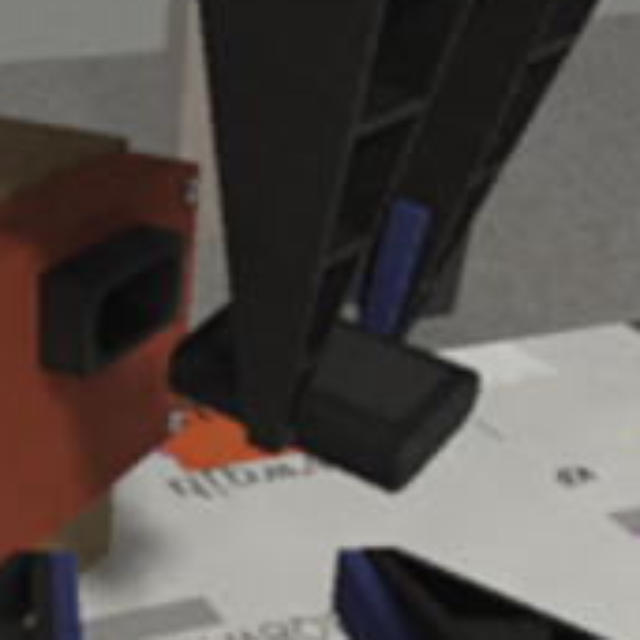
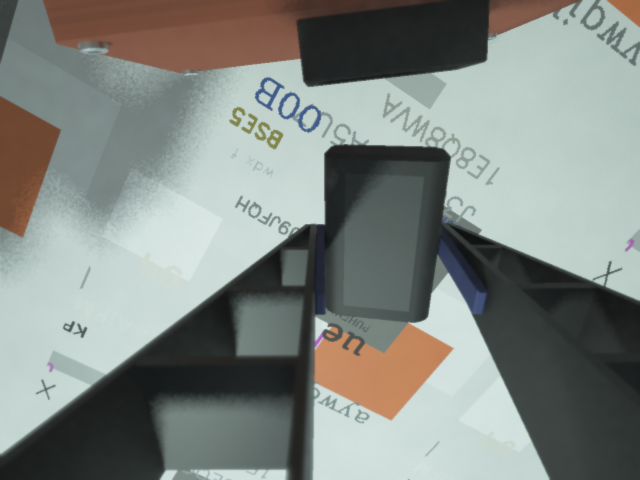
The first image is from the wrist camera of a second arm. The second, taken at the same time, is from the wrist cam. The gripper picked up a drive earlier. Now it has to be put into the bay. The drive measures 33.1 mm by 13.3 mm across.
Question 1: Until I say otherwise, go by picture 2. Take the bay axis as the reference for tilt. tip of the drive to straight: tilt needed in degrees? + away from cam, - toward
+6°

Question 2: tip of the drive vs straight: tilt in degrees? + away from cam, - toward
-6°

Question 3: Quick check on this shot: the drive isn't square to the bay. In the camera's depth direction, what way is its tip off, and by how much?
Toward the camera, 6°

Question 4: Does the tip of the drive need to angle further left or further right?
Further left

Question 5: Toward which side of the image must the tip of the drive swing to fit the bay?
Left

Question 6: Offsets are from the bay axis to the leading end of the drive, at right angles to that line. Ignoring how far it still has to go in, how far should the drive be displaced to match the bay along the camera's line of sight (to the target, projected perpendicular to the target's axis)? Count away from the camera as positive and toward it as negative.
-2.4 mm

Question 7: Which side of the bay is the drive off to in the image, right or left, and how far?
Left, 1.1 mm
